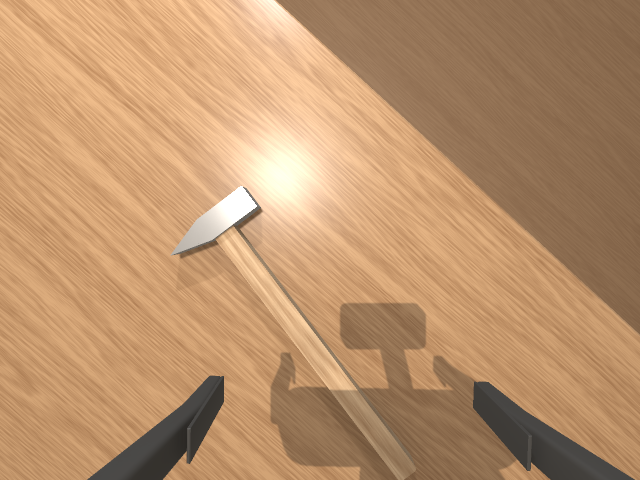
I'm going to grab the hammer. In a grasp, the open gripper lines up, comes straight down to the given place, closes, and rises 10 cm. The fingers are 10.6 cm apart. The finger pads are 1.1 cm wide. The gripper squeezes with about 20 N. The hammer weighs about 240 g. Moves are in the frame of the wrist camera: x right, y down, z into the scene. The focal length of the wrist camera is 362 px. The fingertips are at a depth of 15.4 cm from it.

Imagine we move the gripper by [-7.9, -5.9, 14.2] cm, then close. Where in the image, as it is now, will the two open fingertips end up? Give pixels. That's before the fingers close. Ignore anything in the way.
[173, 244] and [303, 247]

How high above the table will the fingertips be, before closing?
1.1 cm

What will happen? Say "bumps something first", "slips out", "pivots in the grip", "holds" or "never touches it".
holds
